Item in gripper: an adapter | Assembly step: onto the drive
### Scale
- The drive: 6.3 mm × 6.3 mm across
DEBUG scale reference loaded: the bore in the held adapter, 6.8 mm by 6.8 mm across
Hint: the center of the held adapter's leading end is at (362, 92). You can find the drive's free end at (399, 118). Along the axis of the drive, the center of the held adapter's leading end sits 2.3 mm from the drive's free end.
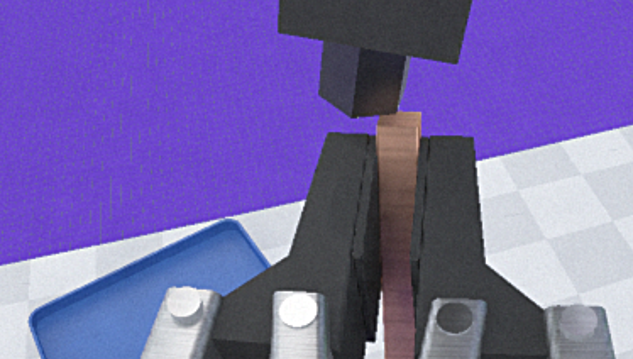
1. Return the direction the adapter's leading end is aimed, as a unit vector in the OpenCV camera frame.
[-0.19, 0.76, 0.62]
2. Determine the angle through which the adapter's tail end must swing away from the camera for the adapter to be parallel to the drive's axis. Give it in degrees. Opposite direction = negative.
+19
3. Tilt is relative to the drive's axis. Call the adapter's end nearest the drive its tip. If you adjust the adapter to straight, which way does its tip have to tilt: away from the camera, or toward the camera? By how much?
Toward the camera, 19 degrees
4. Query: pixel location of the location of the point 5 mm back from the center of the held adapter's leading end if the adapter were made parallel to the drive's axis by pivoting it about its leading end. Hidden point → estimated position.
(361, 61)
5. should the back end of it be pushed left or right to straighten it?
left
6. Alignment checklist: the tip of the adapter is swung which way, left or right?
left
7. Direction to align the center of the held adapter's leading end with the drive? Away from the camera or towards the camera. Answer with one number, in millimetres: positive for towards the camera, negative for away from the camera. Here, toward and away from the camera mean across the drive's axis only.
+5.9
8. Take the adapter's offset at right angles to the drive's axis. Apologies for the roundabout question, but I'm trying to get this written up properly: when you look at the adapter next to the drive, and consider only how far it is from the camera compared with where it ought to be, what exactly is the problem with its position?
It's too far from the camera
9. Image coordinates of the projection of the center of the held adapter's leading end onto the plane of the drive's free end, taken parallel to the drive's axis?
(362, 105)
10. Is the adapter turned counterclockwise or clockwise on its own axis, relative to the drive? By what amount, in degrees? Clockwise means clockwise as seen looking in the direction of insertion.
25° counterclockwise
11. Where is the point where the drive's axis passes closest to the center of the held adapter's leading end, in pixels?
(399, 104)
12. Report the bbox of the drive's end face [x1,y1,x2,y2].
[375, 110, 421, 127]
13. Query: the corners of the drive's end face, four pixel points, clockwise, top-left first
(380, 110), (421, 111), (418, 127), (375, 126)
